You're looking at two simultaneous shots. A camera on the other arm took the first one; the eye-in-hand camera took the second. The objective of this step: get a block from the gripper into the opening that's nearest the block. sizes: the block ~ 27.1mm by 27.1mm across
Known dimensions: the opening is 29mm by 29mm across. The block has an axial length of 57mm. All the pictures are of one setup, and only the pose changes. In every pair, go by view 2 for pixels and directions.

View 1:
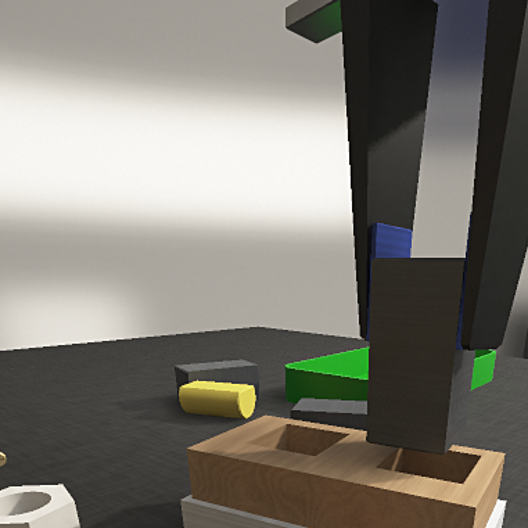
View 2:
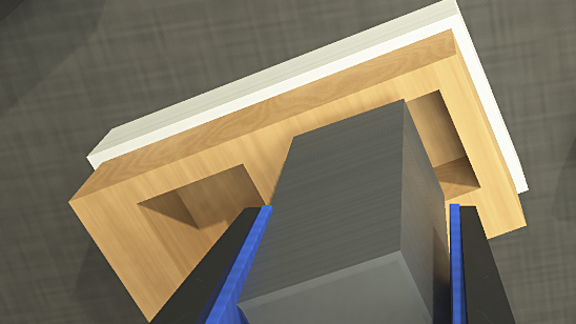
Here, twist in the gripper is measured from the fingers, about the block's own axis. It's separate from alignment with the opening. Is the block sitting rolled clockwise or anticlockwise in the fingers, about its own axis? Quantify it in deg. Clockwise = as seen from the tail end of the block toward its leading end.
Anticlockwise, 19.3°

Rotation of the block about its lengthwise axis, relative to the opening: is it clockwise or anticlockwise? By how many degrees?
Clockwise, 1.5°

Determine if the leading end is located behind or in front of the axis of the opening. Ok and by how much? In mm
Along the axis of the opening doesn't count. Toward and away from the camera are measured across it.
In front, 2 mm

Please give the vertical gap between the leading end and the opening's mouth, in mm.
6 mm

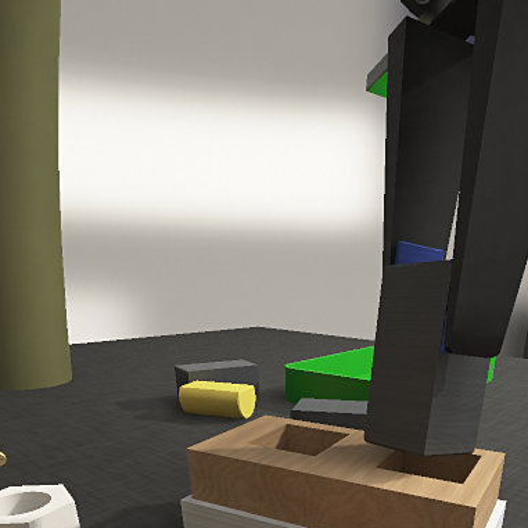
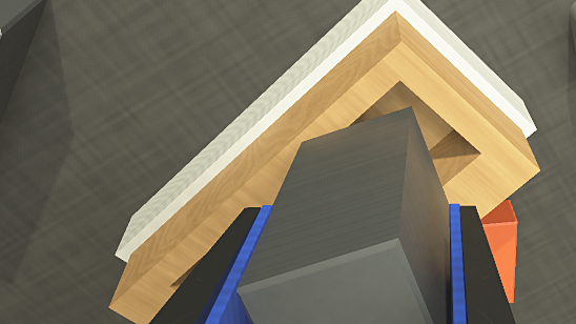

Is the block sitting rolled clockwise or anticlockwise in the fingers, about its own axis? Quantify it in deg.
Anticlockwise, 18.6°

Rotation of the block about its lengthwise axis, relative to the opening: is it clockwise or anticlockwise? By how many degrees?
Clockwise, 23.8°

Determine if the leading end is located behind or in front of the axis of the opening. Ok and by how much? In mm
Behind, 2 mm

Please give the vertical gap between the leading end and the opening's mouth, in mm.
3 mm

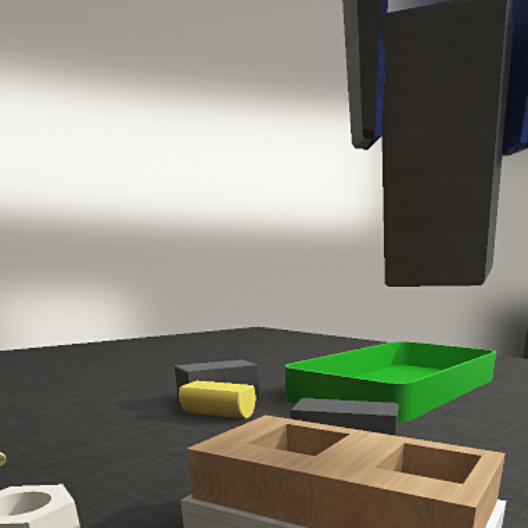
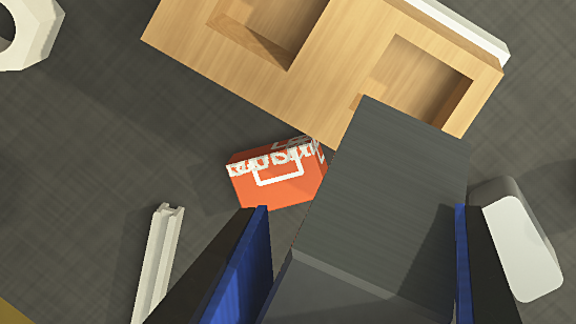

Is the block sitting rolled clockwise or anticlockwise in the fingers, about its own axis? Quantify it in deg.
Clockwise, 25.8°

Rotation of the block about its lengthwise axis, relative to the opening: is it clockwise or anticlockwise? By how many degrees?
Anticlockwise, 6.6°

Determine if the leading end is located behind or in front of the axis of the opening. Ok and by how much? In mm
In front, 2 mm

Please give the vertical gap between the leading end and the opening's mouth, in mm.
57 mm
